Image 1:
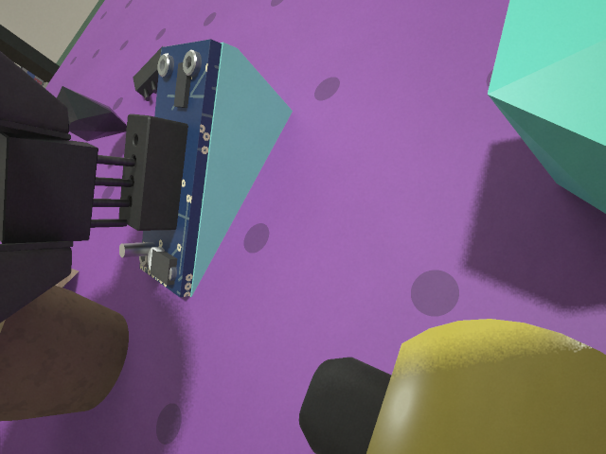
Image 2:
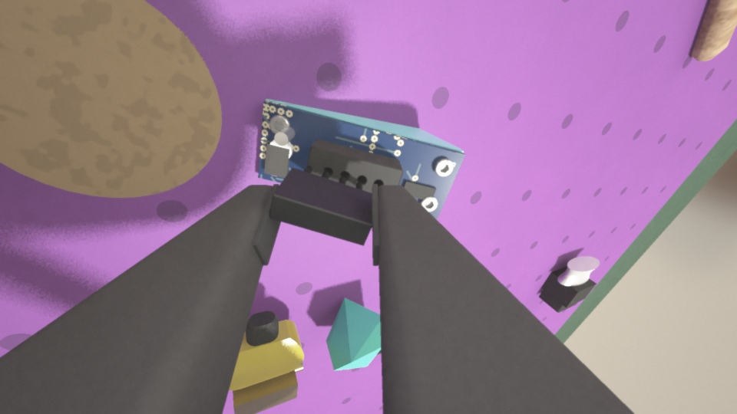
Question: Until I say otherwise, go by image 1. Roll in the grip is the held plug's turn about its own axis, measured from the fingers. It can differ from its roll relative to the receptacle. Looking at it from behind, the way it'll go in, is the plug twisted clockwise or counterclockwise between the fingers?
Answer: clockwise

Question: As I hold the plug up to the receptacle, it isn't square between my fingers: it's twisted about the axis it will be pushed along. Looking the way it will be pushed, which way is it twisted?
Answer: Clockwise

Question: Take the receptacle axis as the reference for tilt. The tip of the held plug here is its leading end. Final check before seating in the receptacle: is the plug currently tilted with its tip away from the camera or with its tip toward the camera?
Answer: It is tilted with its tip 2° away from the camera.

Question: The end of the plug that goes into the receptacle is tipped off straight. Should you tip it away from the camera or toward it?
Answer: toward

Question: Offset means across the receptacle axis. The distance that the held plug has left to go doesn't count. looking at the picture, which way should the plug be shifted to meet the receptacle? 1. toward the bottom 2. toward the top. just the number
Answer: 2

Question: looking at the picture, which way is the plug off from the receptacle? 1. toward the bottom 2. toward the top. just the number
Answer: 1

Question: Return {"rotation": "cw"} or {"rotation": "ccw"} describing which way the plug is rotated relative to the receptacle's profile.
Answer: {"rotation": "cw"}

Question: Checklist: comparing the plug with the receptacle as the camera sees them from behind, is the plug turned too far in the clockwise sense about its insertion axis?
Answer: Yes

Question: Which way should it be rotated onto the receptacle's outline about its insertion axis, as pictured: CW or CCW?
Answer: CCW
